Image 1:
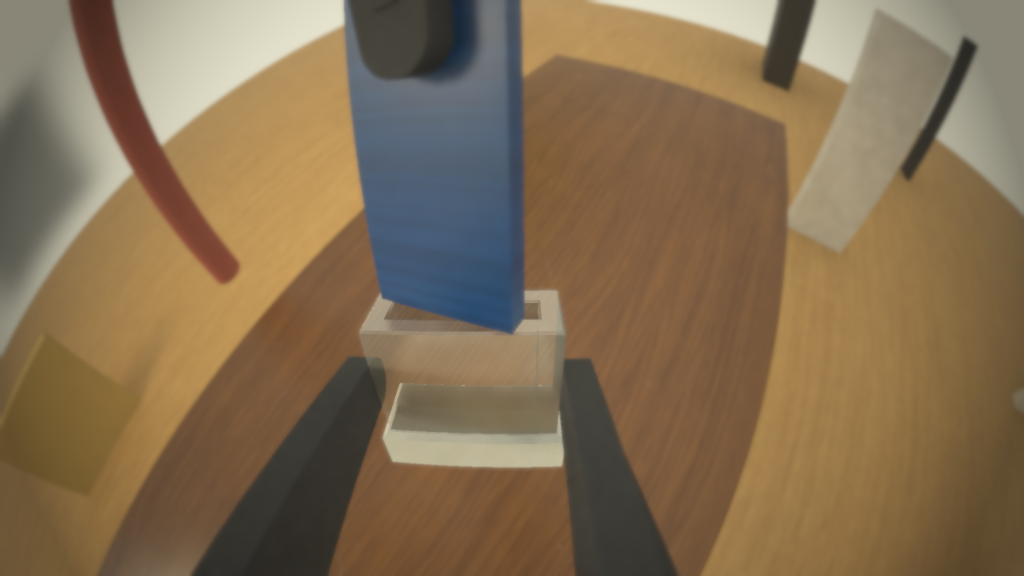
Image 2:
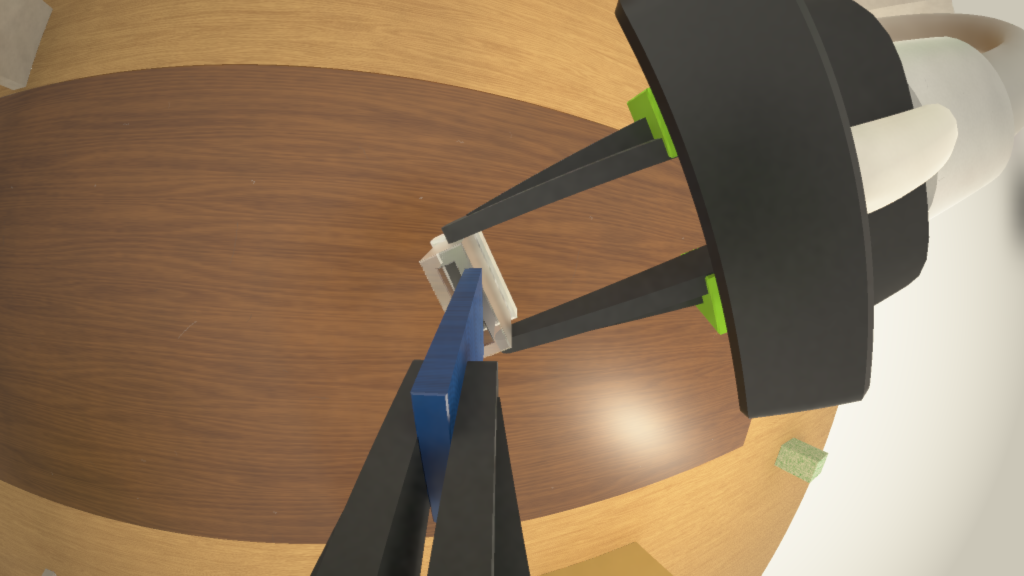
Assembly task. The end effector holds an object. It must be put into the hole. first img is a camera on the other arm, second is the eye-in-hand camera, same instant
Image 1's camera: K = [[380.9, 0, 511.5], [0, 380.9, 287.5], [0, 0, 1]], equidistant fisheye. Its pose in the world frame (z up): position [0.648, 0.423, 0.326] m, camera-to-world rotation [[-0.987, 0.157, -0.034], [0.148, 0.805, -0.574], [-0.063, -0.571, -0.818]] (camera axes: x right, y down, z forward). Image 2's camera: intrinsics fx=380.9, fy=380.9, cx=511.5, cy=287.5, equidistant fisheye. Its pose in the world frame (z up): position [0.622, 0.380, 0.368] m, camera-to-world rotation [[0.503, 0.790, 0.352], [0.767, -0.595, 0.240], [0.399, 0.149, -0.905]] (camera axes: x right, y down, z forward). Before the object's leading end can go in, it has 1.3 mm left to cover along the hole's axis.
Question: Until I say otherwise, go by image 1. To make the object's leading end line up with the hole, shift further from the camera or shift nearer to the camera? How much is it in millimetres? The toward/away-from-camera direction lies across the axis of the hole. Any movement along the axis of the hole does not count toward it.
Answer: further, 1.3 mm
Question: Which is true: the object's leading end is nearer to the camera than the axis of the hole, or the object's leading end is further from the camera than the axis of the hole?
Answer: nearer
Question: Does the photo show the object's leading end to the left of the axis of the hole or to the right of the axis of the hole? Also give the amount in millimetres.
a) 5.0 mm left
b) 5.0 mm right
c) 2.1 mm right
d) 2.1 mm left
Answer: d
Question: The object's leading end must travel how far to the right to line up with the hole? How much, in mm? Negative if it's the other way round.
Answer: 2.1
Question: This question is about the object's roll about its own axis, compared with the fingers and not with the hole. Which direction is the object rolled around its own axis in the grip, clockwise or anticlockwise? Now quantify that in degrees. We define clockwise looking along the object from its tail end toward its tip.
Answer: 0 degrees
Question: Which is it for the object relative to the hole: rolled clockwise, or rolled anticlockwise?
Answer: clockwise
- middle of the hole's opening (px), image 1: (462, 309)
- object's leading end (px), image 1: (448, 308)
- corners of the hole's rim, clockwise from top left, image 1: (394, 301), (537, 300), (539, 317), (386, 318)
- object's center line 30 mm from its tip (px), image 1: (427, 95)
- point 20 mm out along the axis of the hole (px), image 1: (450, 180)
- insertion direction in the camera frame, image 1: [0.02, 0.86, 0.51]
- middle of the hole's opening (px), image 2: (465, 306)
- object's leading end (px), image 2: (474, 312)
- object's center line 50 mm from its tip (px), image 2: (443, 445)
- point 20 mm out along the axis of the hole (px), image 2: (455, 340)
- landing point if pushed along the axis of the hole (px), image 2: (475, 310)
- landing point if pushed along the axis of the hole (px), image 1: (449, 316)
